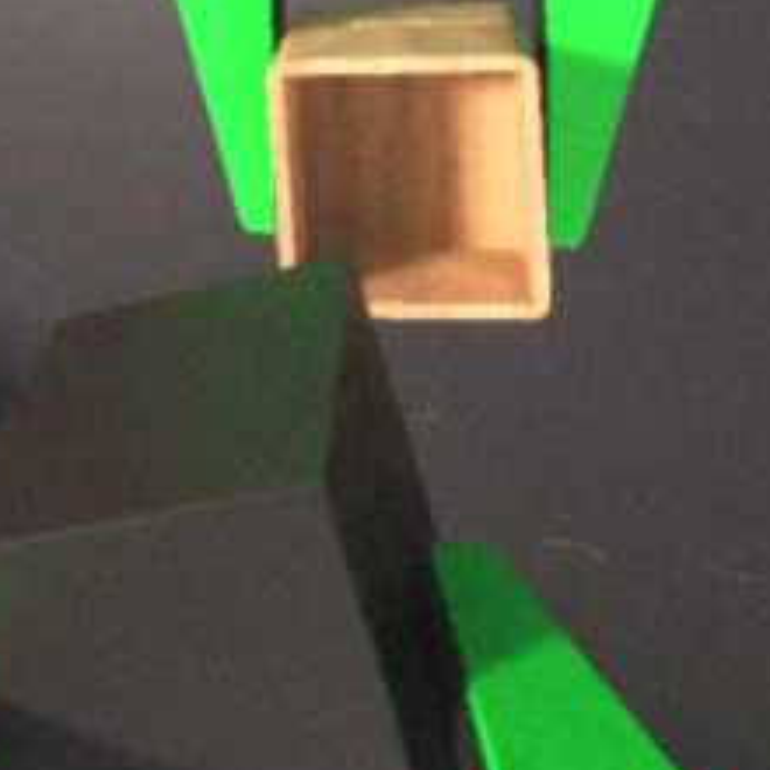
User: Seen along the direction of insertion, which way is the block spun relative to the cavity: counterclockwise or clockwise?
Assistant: It's spun counterclockwise.
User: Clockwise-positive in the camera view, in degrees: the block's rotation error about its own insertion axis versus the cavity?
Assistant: -13°
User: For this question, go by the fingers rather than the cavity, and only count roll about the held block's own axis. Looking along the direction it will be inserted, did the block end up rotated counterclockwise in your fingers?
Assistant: Yes
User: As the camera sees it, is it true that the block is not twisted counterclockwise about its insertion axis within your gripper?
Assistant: No
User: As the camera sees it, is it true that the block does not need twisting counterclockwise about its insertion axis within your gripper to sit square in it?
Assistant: Yes
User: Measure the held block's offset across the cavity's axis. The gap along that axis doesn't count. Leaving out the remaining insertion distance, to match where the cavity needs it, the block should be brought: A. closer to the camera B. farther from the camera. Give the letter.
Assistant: A
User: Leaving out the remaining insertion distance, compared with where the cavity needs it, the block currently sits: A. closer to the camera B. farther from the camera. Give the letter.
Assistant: B
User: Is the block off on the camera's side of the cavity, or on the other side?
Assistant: the other side
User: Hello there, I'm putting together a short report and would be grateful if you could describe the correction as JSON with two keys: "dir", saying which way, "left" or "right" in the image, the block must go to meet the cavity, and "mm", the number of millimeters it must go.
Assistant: {"dir": "right", "mm": 8.9}
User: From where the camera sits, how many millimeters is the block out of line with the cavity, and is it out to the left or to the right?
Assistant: 8.9 mm, to the left
